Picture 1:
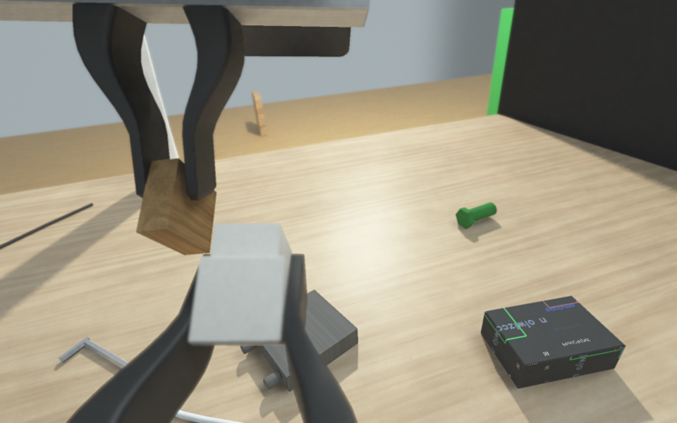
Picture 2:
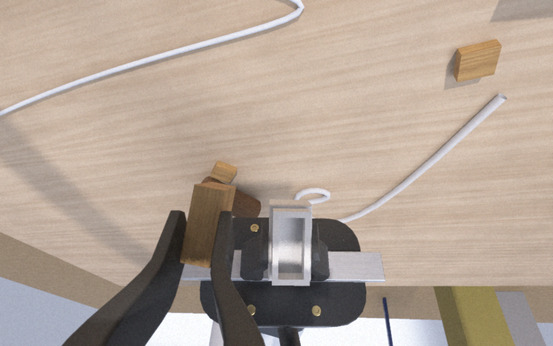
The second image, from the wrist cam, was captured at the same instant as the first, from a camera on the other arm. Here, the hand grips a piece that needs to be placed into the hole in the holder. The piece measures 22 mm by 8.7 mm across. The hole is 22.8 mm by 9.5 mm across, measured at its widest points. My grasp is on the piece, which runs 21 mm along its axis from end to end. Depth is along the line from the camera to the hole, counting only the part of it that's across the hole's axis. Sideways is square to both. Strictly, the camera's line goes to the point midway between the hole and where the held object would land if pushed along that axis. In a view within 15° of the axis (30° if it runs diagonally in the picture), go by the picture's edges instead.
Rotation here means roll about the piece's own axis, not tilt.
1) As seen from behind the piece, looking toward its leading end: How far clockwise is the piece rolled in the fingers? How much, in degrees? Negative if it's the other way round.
10.3
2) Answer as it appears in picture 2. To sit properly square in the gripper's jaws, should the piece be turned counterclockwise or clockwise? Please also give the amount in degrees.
Counterclockwise, 10.3°
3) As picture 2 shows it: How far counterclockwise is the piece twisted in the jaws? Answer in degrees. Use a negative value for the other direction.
-10.3
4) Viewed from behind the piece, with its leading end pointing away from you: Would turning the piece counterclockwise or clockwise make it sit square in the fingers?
Counterclockwise
